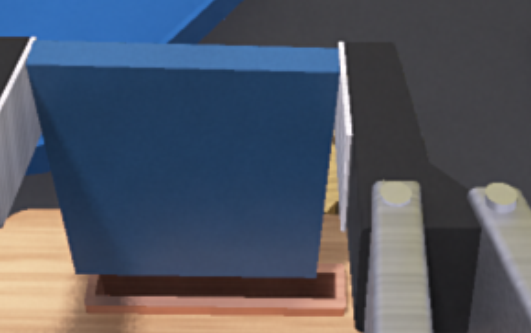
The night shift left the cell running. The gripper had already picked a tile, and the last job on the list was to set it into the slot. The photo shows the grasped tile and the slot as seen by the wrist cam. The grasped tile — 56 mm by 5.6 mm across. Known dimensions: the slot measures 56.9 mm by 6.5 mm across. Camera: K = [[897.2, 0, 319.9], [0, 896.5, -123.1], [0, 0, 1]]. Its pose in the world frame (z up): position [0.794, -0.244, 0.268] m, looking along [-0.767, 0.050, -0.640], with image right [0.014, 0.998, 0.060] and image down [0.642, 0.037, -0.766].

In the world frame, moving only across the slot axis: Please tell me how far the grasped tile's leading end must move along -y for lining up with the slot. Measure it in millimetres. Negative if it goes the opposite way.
-5
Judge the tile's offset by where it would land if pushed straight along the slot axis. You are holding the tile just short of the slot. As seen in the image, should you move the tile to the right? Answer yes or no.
Yes
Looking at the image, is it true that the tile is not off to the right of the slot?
Yes
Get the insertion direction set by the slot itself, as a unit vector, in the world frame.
[0.00, 0.00, -1.00]
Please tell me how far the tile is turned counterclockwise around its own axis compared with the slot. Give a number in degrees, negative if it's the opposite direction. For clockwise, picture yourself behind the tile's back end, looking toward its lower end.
0
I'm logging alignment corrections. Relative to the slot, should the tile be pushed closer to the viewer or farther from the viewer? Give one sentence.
It should be pushed closer to the viewer.
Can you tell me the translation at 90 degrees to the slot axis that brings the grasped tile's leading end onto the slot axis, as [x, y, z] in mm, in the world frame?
[1.7, 4.7, 0.0]
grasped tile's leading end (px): (197, 264)
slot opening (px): (217, 283)
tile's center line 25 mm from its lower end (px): (194, 208)
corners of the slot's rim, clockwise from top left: (99, 268), (335, 272), (336, 299), (94, 295)
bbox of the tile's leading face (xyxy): [75, 251, 316, 278]
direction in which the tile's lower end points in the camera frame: [-0.06, 0.77, 0.64]
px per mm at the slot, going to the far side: 4.1
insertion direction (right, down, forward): [-0.06, 0.77, 0.64]
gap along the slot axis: 6 mm
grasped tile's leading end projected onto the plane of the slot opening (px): (198, 276)
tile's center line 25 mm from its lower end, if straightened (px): (194, 209)
